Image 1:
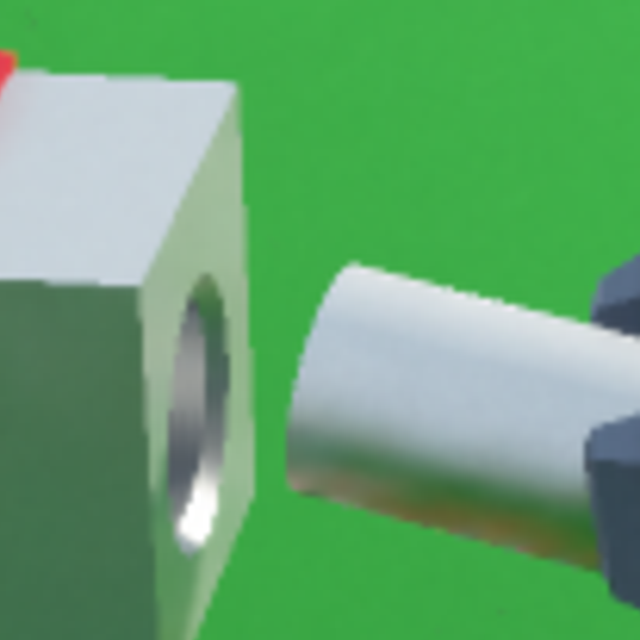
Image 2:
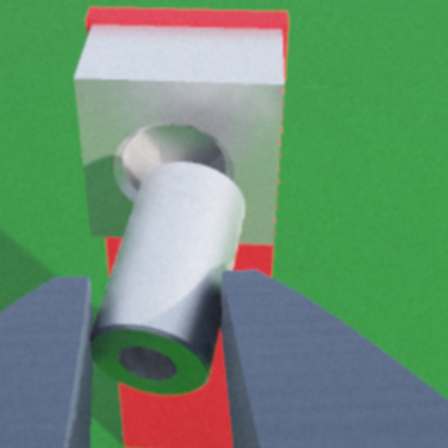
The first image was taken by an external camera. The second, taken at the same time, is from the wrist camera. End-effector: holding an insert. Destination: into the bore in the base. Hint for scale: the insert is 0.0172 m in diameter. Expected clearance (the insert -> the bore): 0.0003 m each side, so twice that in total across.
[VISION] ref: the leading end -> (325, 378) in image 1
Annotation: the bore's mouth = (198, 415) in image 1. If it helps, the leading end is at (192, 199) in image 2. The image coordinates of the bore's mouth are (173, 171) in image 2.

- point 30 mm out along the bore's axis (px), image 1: (605, 441)
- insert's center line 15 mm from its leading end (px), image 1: (519, 430)
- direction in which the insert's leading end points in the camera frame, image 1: [-0.93, -0.26, 0.25]
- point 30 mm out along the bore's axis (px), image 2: (154, 307)
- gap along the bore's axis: 8.7 mm
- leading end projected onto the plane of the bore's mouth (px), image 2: (195, 165)
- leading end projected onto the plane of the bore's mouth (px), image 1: (209, 371)
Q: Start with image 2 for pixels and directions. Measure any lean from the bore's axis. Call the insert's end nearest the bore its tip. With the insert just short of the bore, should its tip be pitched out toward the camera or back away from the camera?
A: Back away from the camera
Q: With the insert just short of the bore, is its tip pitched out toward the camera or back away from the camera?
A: Out toward the camera
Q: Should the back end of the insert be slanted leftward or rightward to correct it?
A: It should be slanted rightward.
